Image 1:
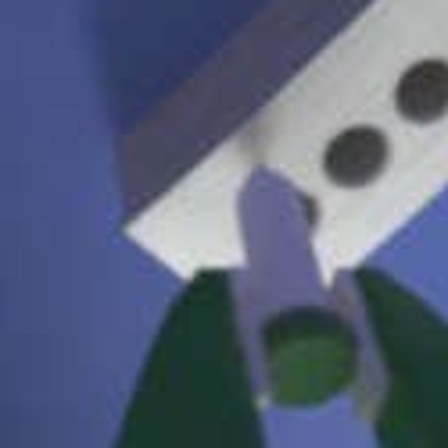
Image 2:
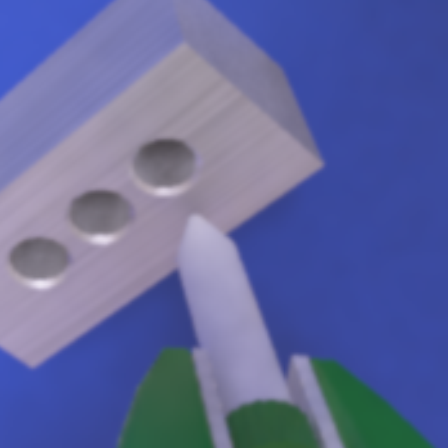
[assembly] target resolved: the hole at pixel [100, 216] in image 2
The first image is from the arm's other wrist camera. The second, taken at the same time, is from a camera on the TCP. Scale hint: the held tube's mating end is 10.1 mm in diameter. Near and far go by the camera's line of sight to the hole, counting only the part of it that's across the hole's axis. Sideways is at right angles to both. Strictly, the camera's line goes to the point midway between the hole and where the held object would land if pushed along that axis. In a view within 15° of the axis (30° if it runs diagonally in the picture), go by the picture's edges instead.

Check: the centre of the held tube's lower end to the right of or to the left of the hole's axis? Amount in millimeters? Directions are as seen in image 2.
Right, 16.6 mm
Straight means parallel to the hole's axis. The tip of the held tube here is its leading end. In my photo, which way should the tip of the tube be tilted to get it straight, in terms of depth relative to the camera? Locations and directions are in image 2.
Toward the camera
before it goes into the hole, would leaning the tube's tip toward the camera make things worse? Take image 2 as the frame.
no
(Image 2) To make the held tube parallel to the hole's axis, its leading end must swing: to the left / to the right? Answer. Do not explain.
Right
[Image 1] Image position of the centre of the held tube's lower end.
(259, 169)
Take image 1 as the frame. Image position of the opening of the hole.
(357, 157)
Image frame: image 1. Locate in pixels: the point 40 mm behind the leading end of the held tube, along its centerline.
(297, 330)
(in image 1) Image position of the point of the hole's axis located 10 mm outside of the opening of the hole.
(374, 187)
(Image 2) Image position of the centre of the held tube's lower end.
(195, 220)
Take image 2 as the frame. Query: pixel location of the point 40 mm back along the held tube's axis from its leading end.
(258, 417)
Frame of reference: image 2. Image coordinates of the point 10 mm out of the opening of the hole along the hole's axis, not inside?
(103, 258)
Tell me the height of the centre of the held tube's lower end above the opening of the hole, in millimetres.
1.3 mm
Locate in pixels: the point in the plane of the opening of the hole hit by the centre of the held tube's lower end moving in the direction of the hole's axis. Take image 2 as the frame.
(194, 215)
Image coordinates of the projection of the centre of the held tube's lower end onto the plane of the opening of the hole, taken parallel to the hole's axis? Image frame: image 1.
(258, 165)
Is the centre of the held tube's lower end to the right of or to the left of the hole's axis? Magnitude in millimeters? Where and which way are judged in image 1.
Left, 15.2 mm
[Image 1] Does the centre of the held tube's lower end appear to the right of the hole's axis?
No
